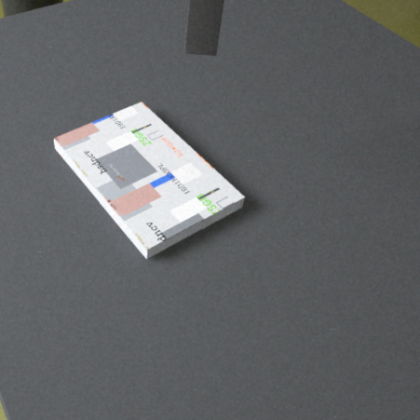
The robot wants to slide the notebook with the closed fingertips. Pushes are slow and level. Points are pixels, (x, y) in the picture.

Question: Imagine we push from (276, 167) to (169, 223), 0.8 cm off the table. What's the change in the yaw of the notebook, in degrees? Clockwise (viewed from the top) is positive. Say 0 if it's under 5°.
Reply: 37

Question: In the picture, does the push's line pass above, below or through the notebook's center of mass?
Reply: Below it

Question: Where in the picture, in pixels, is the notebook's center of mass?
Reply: (143, 171)

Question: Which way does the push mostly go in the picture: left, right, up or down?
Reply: left
